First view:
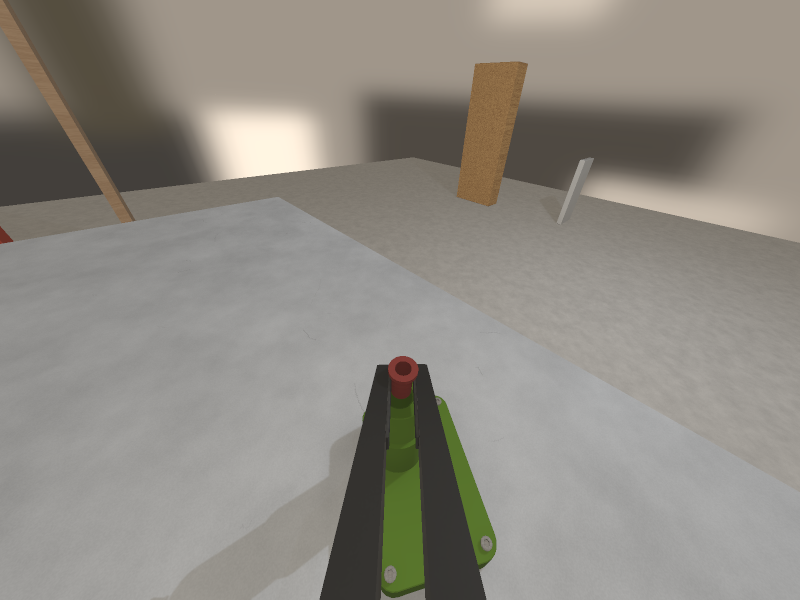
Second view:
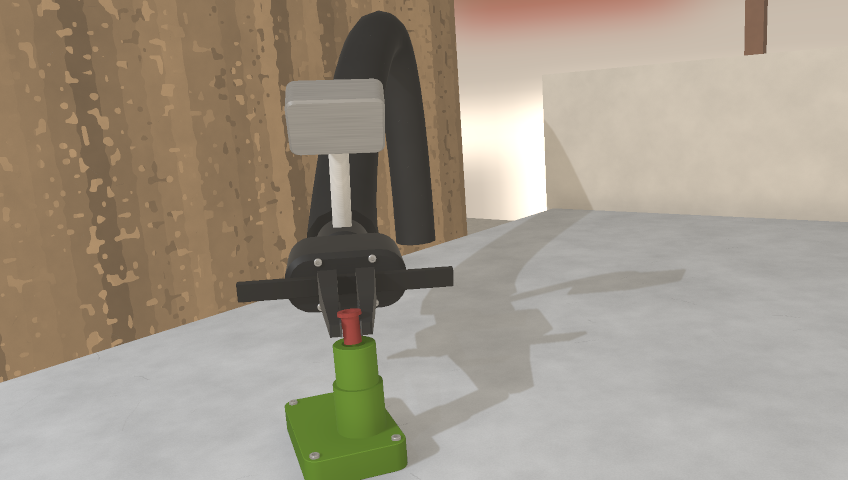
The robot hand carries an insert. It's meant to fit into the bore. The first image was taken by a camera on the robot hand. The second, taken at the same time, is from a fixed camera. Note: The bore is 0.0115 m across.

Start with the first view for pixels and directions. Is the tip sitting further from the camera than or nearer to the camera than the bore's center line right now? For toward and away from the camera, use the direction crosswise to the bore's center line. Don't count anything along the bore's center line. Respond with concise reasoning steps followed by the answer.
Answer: The first view: tip at (401, 389), bore at (399, 395)
The second view: tip at (353, 342), bore at (354, 342)
Let g be the gap along the axis, d the offset away from the first view's camera, and s the offset to the right in the first view
s ≈ 0.5 mm
In the first view it looks 2.7 mm out along the axis: 0.55 g + 0.83 d = 2.7
In the second view it looks 0.3 mm out along the axis: 0.95 g - 0.33 d + 0.01 s = 0.3
Solving: g = 1.2 mm, d = 2.5 mm
=> Further
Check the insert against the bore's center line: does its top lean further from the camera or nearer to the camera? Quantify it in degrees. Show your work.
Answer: Tip at (401, 389)
10 mm back along its center line: (402, 377)
If it were straight, that would be at (401, 375)
The difference has a component of 1.6 px nearer to the camera
At about 1.89 px/mm, that's 1.6 / 1.89 = 0.8 mm
Its top leans asin(0.8 / 10) = 5° that way, so its tip points further from the camera
=> Nearer, 5°
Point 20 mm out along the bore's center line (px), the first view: (400, 366)
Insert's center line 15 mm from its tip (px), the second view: (349, 314)
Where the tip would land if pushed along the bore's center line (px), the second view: (353, 344)
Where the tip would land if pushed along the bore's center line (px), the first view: (400, 390)
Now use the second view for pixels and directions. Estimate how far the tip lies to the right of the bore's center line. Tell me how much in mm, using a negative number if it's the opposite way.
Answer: -0.5
